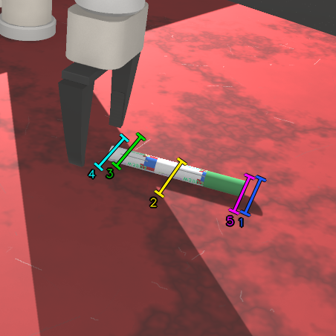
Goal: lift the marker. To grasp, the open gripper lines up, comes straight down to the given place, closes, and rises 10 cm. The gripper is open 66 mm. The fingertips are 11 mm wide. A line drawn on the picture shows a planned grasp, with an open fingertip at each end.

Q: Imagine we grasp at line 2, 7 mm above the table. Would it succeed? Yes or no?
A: Yes
